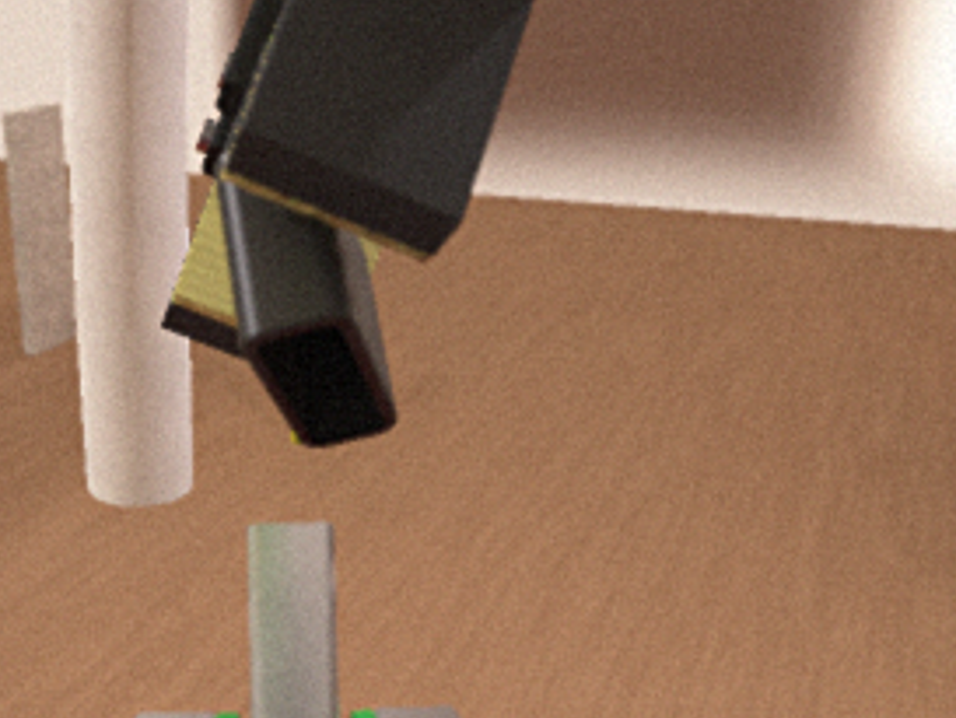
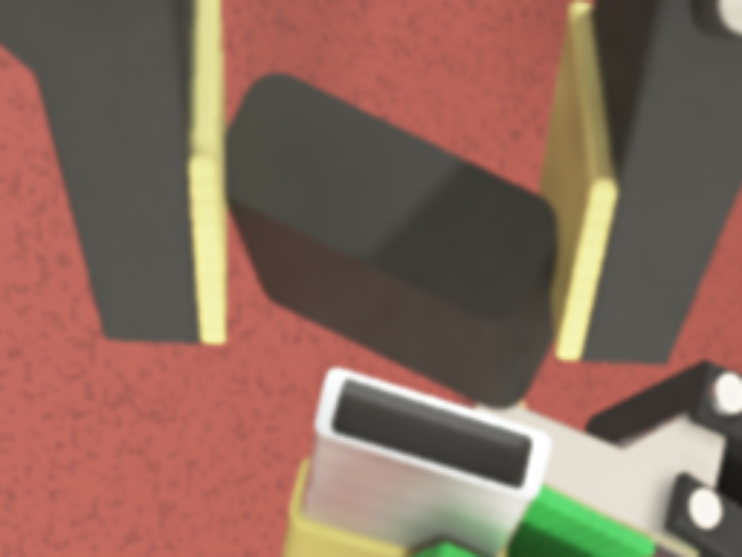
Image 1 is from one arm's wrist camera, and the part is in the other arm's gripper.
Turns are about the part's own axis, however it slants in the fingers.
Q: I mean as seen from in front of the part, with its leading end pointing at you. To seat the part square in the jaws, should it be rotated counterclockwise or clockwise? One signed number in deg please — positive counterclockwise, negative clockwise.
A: -27
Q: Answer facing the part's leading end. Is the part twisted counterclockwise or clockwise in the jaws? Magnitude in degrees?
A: counterclockwise, 27°
